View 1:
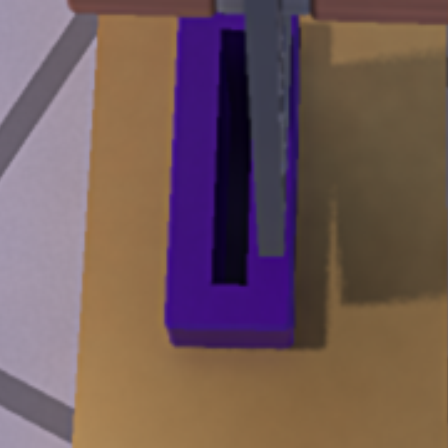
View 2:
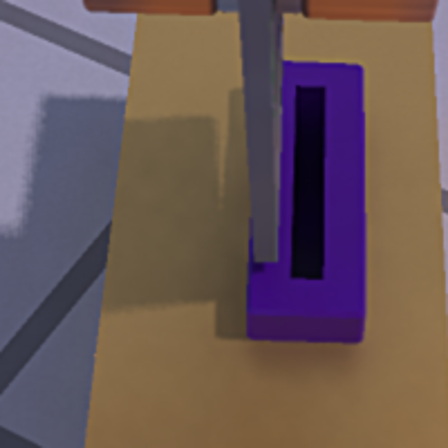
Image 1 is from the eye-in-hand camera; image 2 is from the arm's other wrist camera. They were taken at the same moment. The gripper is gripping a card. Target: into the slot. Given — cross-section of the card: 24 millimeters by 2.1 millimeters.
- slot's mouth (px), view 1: (233, 154)
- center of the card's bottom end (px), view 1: (275, 139)
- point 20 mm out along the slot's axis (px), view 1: (213, 1)
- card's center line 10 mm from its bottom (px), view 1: (272, 53)
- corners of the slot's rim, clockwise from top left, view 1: (220, 29), (255, 29), (247, 285), (210, 285)
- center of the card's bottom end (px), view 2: (269, 154)
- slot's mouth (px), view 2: (308, 177)
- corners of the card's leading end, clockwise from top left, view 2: (262, 52), (283, 53), (277, 263), (254, 262)
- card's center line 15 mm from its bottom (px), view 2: (265, 35)
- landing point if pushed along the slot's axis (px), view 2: (269, 175)
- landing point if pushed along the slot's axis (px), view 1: (276, 156)
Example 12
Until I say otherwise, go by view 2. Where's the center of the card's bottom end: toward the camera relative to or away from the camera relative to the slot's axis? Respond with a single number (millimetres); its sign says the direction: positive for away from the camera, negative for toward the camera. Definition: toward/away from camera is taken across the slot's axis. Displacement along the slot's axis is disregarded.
0.2
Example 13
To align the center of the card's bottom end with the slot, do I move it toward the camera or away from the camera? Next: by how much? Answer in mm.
toward, 0.2 mm
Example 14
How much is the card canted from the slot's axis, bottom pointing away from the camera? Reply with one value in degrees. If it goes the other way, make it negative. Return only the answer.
7.4
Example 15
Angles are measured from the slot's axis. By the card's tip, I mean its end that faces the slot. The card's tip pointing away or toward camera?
away
